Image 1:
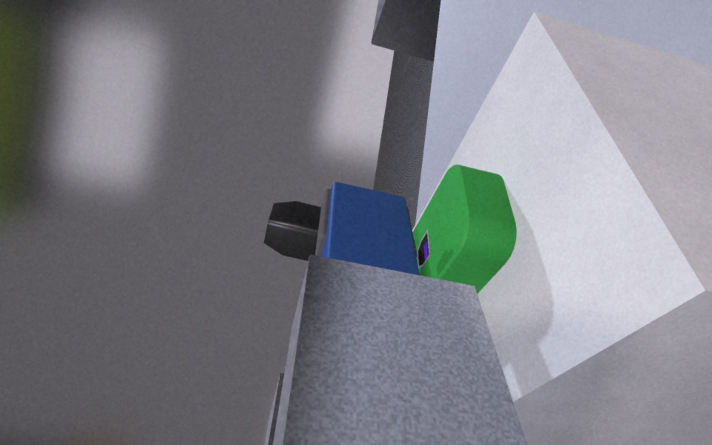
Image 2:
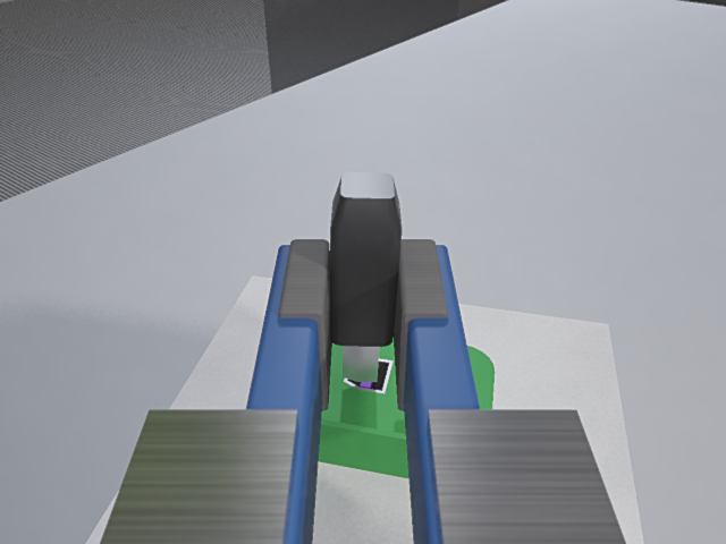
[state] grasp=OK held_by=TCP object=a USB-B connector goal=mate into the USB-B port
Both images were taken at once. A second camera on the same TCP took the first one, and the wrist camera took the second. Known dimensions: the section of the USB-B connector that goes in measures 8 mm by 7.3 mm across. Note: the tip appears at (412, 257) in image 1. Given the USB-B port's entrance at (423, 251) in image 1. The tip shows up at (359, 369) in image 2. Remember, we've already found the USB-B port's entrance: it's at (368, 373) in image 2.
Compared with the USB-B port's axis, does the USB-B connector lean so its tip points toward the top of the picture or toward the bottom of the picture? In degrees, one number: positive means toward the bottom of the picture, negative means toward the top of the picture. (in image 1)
2
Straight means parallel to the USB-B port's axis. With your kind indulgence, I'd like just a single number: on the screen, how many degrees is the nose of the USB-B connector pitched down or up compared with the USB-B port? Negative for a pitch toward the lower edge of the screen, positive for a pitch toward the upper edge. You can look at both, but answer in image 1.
-2°
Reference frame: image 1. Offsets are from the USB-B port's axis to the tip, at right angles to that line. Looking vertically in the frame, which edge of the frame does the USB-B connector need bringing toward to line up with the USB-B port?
The top edge
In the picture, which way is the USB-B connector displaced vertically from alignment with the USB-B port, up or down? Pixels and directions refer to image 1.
Down
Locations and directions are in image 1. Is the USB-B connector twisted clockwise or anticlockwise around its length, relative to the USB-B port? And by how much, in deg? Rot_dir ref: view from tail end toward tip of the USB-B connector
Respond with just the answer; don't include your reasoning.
Anticlockwise, 13°
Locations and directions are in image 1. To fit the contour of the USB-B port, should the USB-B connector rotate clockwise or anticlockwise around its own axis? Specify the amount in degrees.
Clockwise, 13°
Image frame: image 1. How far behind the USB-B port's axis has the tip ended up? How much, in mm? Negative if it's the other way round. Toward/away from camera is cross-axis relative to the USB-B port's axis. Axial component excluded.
-0.2
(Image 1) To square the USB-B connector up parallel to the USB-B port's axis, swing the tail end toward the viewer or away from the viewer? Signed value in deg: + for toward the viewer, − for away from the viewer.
-1
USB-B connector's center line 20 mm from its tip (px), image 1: (349, 242)
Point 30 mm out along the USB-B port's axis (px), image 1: (327, 231)
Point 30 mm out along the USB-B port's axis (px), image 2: (368, 262)
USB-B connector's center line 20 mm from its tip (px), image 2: (362, 294)
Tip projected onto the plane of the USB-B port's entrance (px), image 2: (359, 379)
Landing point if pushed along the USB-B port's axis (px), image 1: (421, 259)
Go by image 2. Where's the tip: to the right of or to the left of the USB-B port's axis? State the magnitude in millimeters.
Left, 1.8 mm
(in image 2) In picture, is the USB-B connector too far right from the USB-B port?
No
